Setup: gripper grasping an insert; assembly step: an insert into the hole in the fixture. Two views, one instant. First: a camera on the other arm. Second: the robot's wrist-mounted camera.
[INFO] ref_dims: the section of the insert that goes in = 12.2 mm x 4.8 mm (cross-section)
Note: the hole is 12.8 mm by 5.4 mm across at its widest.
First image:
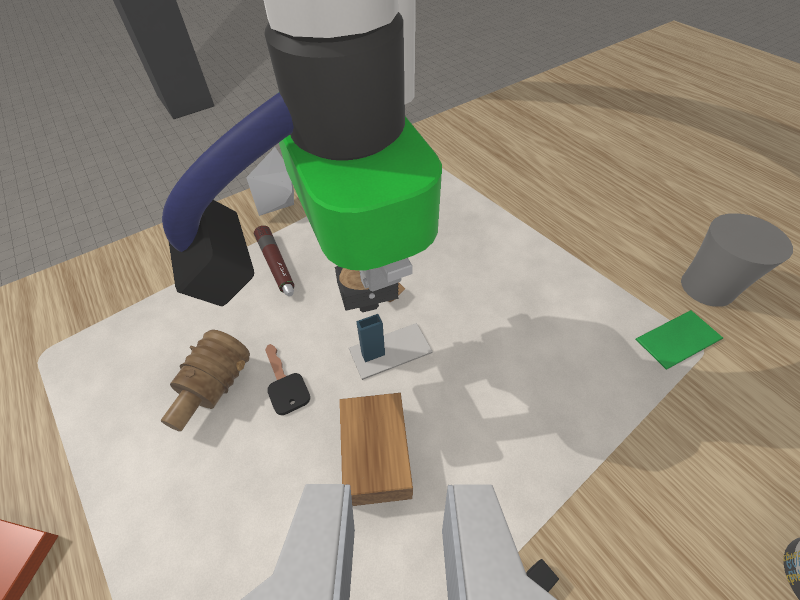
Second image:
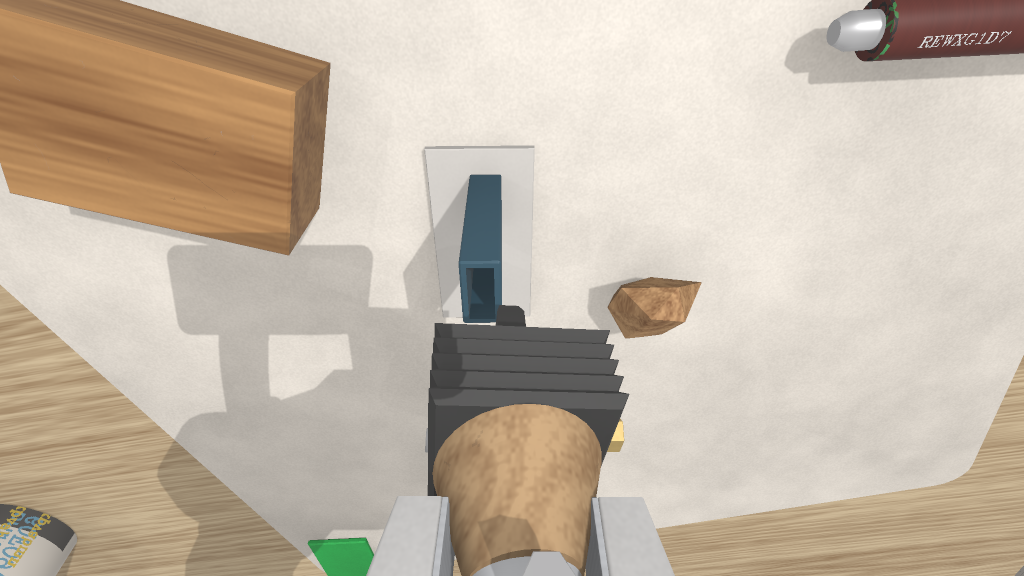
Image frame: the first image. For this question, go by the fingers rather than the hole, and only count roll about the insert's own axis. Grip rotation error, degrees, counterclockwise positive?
-6°

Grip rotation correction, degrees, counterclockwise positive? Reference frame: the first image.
+6°

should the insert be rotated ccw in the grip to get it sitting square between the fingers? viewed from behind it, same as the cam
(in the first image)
yes

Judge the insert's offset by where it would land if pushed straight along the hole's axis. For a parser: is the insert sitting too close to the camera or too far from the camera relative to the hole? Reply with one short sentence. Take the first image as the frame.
It is too far from the camera.

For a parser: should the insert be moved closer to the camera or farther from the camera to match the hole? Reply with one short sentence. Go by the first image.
It should be moved closer to the camera.

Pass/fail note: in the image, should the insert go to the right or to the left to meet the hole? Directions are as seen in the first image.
To the left

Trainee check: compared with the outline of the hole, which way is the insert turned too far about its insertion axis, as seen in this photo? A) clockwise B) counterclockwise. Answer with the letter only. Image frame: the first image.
A

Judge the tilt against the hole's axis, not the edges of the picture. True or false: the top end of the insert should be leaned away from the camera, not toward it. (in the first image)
False

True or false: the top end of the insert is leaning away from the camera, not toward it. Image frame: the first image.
True

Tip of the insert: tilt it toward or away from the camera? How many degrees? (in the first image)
Away, 3°
